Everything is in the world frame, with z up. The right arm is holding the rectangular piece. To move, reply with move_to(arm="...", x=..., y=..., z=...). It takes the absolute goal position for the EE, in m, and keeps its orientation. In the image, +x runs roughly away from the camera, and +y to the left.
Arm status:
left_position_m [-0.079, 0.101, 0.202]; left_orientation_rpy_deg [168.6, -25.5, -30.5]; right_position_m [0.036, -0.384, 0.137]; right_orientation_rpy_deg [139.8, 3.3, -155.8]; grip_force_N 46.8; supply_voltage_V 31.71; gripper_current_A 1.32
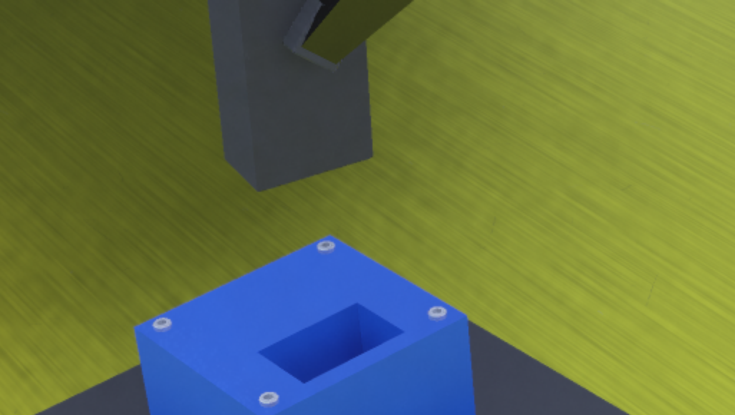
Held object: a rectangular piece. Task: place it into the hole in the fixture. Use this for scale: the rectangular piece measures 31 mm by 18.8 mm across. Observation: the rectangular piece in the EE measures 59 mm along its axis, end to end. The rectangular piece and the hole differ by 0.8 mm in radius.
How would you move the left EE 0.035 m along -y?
move_to(arm="left", x=-0.079, y=0.066, z=0.202)
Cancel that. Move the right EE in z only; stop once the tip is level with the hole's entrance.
move_to(arm="right", x=0.036, y=-0.384, z=0.083)
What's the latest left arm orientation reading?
[168.6, -25.5, -30.5]
